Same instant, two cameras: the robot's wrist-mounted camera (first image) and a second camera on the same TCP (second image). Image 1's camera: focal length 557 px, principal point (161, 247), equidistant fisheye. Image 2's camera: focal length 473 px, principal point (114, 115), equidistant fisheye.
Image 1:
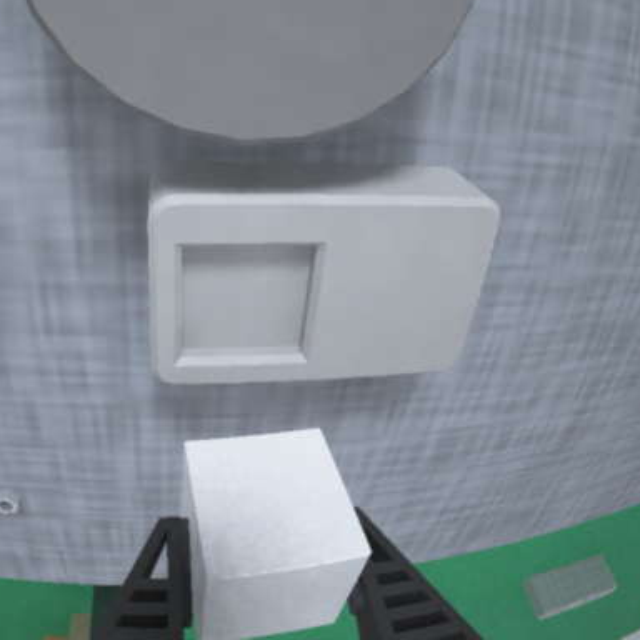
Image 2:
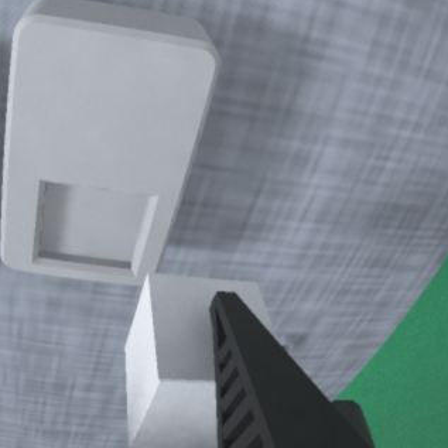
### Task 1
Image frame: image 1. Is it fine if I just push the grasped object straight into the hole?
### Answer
No. Tilt the grasped object's rear end 5° left, pivoting on its leading end. Move the grasped object 0.0075 m right and 0.0275 m toward the camera. Then slide it straight in.
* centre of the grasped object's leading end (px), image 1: (246, 478)
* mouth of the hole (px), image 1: (247, 308)
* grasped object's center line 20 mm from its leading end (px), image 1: (264, 547)
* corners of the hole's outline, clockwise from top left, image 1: (182, 250), (318, 249), (302, 357), (181, 361)
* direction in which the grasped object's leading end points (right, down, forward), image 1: [-0.09, -0.45, 0.89]
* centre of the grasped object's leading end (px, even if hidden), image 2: (188, 316)
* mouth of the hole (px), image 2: (91, 232)
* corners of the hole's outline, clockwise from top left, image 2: (45, 184), (151, 199), (131, 273), (37, 260)
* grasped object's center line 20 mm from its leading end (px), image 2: (198, 372)
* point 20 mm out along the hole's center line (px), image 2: (88, 278)
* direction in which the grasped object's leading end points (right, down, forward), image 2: [-0.01, -0.37, 0.93]
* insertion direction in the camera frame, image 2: [0.00, -0.45, 0.89]
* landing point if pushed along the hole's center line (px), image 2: (177, 246)
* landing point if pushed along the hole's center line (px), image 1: (234, 395)
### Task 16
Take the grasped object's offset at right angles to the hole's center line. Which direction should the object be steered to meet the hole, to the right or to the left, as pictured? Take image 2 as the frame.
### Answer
It should be steered to the left.
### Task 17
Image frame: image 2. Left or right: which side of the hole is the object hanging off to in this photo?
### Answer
right
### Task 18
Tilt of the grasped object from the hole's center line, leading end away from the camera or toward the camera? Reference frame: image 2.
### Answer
away
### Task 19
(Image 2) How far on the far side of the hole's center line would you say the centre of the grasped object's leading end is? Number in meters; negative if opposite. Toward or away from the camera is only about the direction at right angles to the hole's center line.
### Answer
0.0079
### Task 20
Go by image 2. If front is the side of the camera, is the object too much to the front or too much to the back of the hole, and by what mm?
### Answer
Too much to the back, 7.9 mm.
